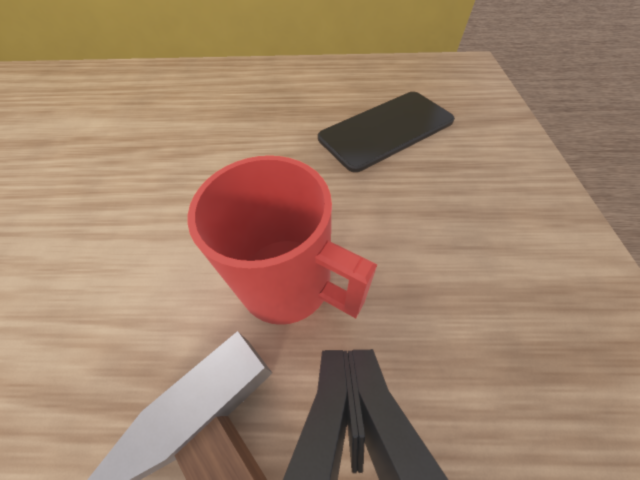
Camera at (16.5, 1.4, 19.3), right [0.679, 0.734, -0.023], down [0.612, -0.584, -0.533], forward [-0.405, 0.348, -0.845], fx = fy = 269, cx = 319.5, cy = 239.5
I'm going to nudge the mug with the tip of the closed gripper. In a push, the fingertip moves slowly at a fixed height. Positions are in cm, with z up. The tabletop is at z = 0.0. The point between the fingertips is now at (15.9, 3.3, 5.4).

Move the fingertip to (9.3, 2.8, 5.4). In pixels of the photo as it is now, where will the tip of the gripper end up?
(256, 277)

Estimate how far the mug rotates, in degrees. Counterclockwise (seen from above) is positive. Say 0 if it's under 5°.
-28

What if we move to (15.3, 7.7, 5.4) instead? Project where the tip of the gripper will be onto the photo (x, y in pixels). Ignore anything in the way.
(397, 295)

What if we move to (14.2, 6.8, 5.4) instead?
(370, 292)
